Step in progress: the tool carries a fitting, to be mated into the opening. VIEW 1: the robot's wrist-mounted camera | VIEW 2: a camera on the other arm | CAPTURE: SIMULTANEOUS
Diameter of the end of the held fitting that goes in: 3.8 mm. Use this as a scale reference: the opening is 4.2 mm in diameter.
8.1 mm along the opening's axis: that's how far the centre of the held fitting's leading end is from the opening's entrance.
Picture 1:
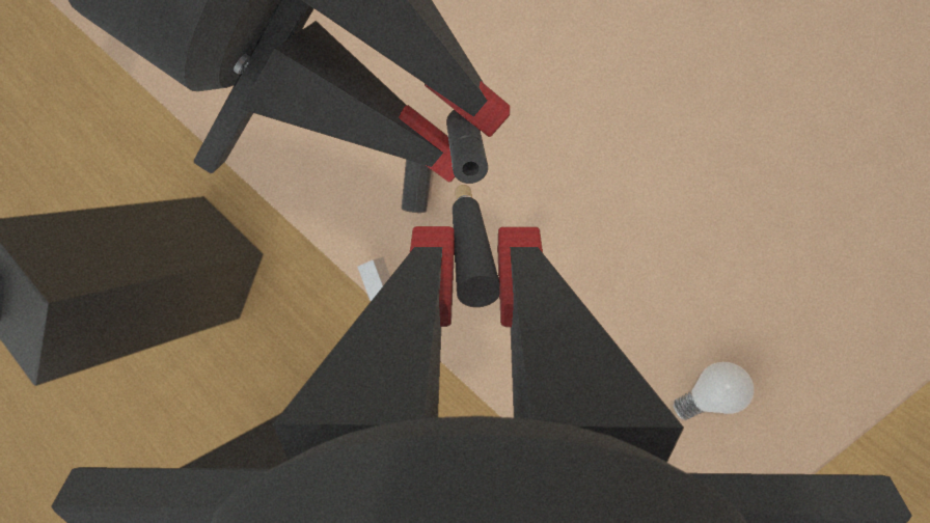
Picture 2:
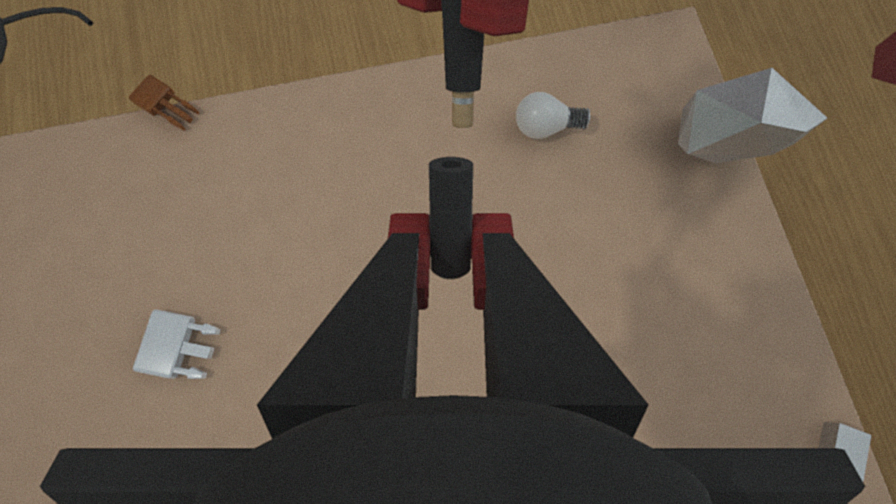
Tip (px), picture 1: (463, 191)
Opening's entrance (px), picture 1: (470, 168)
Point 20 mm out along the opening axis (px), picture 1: (479, 220)
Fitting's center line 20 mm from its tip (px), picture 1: (472, 247)
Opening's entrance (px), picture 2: (451, 164)
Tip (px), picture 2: (462, 125)
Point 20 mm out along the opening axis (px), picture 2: (451, 54)
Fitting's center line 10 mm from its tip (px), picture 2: (463, 68)
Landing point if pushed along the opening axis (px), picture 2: (462, 167)
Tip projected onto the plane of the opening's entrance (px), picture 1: (460, 171)

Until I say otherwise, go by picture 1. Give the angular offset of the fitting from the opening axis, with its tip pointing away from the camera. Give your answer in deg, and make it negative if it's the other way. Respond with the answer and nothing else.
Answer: 0

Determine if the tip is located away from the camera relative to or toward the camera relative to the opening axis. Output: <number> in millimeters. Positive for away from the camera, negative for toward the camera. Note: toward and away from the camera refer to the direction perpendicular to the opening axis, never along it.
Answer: 0.3

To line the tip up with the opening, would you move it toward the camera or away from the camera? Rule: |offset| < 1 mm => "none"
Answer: none

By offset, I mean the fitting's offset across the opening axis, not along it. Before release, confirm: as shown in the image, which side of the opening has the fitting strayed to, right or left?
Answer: Left

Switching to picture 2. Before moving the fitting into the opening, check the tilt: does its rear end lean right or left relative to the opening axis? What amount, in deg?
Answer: 0°

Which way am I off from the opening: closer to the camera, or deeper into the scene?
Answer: Closer to the camera.

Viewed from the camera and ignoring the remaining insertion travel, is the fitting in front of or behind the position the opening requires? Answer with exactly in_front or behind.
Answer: in_front
